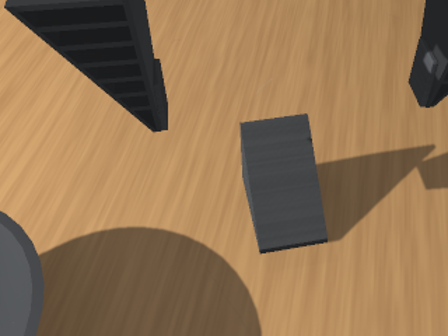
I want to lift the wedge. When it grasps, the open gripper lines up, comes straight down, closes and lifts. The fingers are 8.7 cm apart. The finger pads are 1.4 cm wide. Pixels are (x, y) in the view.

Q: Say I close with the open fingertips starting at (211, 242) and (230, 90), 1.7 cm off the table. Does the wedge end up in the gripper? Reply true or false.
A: false
